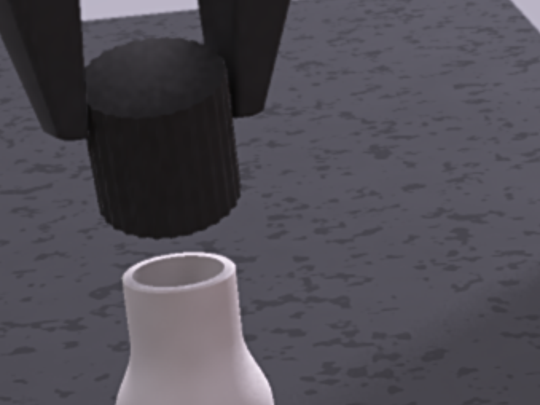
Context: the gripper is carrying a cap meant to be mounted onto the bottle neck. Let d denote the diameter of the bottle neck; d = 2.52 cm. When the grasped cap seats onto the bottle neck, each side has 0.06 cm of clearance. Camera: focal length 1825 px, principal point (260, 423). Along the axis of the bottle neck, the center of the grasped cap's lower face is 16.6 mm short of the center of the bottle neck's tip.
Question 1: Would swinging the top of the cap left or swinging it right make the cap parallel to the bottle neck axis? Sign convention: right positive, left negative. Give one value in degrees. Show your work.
Lower end at (169, 196)
30 mm back along its center line: (151, 77)
If it were straight, that would be at (154, 60)
The difference has a component of 4.8 px left
At about 4.77 px/mm, that's 4.8 / 4.77 = 1.0 mm
Its top leans asin(1.0 / 30) = 2° that way, so its lower end points right
Answer: +2
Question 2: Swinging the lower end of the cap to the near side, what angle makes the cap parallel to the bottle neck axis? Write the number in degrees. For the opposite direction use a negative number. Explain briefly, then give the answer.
If it were straight, the cap would be seen about 73° from end-on
It's seen about 56° from end-on
Its top leans 73 - 56 = 17° to the near side, so its lower end points to the far side
Answer: +17
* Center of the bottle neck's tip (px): (178, 270)
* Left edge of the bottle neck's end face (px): (124, 277)
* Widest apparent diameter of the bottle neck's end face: 108 px
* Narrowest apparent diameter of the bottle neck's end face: 35 px
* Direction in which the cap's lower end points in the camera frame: [0.10, 0.74, 0.67]
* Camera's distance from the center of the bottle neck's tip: 40.6 cm
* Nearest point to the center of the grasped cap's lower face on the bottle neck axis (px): (170, 198)
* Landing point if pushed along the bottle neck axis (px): (178, 268)
